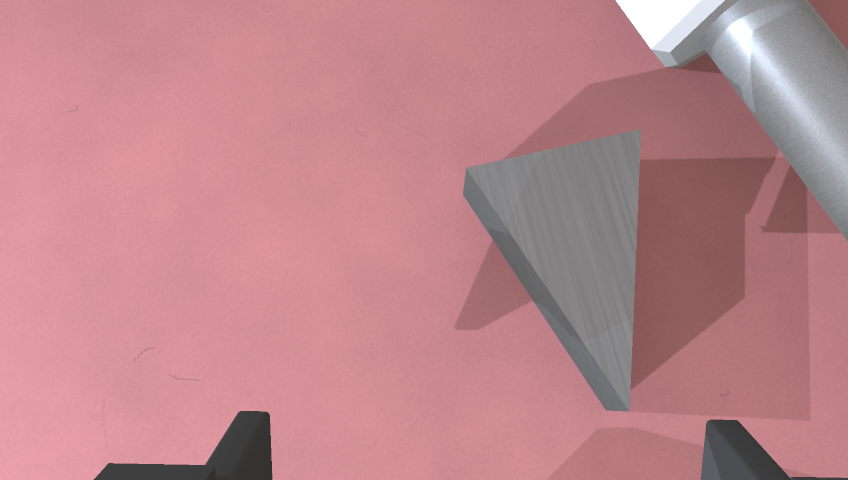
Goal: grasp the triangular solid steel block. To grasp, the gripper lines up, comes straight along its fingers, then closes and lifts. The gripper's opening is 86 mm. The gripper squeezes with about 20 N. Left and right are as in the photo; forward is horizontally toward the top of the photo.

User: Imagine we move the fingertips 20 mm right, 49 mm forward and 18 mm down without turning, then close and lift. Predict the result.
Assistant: It's held firmly, and lifts cleanly.
